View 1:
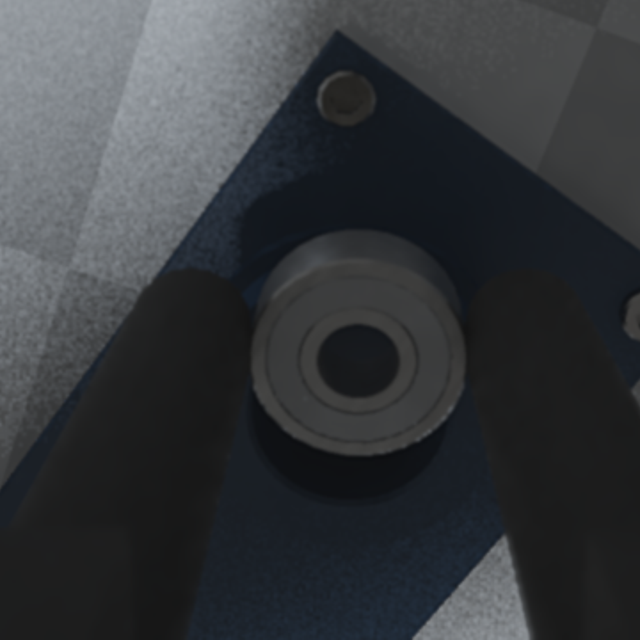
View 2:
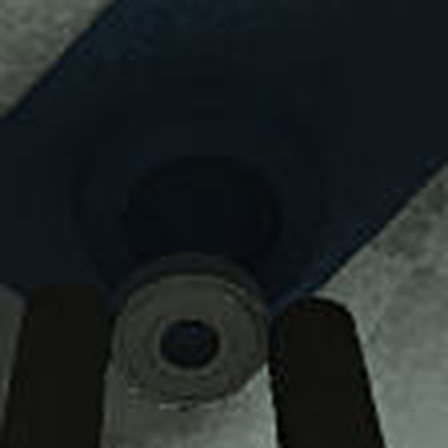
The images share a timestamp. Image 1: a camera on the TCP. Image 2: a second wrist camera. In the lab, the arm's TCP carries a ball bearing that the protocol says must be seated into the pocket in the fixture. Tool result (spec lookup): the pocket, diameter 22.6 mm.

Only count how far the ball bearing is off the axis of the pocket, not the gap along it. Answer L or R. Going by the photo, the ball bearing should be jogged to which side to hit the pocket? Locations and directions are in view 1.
L

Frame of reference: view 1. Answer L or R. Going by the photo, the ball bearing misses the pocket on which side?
R

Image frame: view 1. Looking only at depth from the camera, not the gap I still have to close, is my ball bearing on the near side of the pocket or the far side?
It's on the near side.

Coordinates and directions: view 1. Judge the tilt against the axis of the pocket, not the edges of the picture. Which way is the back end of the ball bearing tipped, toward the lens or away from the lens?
Away from the lens

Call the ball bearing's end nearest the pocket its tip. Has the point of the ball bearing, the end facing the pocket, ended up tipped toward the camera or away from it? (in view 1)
Toward the camera
